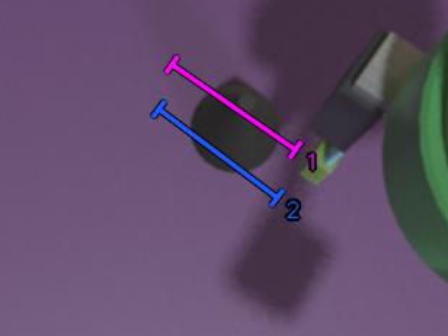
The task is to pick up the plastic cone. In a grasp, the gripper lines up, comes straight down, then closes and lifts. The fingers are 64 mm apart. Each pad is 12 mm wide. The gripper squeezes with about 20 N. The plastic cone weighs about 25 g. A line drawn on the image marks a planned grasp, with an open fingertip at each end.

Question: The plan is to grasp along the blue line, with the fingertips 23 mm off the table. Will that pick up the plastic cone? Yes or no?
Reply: No
